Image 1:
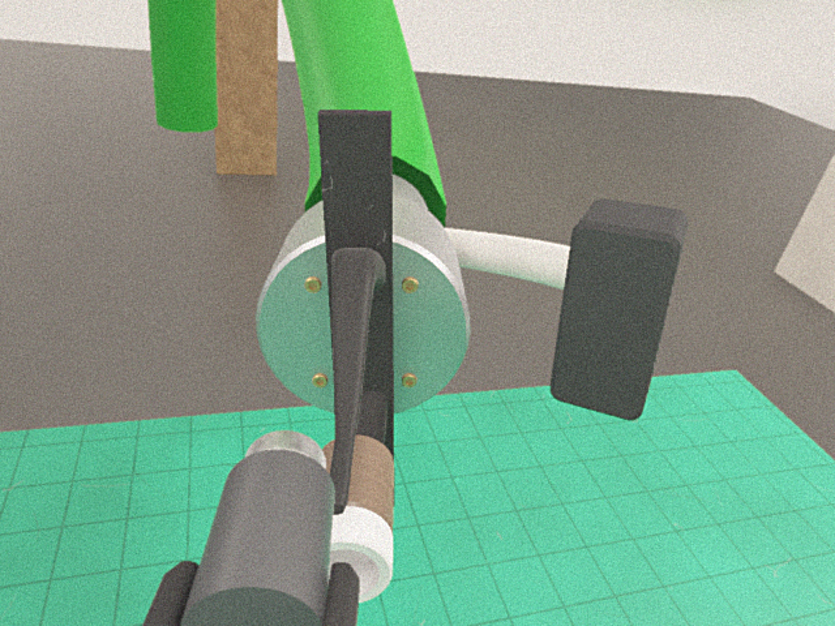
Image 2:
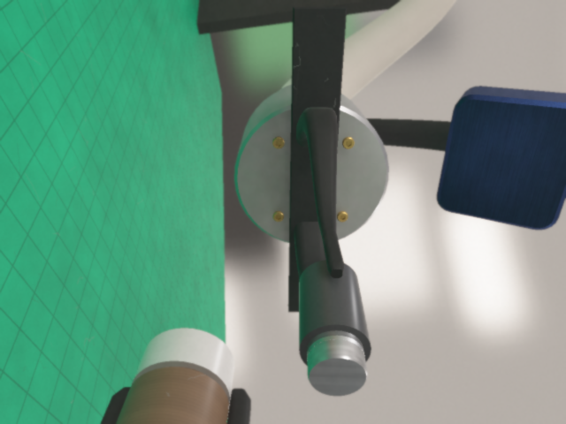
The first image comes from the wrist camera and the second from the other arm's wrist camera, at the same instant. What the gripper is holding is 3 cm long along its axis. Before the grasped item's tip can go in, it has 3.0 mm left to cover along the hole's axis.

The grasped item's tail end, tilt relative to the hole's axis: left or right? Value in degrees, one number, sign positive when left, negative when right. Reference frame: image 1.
-2

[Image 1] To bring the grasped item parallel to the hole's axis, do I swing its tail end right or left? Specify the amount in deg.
Left, 2°

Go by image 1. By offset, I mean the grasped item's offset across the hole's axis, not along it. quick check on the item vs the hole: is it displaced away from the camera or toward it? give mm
toward the camera, 27.4 mm

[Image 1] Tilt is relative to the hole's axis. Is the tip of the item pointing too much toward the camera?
No

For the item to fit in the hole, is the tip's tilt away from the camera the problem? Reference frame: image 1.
Yes

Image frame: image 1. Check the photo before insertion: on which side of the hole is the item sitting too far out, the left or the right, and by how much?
The left, 12.7 mm

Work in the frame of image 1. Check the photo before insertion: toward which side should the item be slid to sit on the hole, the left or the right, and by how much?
The right, 12.7 mm
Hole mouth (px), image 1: (344, 574)
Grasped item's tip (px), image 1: (286, 461)
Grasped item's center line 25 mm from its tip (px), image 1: (260, 598)
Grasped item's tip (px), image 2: (337, 377)
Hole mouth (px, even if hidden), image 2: (189, 360)
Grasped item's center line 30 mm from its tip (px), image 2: (328, 283)
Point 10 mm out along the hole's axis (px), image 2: (199, 324)
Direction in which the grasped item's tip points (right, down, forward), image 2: [-0.04, 0.50, -0.87]
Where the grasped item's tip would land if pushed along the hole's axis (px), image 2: (339, 390)
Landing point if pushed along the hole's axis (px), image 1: (289, 448)

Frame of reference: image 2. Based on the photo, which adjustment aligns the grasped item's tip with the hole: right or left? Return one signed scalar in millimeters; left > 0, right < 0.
29.5

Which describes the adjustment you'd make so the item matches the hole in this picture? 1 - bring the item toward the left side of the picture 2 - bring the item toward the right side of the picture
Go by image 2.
1

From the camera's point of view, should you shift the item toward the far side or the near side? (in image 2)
The near side

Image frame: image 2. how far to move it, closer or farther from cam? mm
closer, 6.3 mm

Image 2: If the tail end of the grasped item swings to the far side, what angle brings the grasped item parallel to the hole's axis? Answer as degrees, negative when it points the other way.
3

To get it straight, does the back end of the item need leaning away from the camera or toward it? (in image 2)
Away from the camera
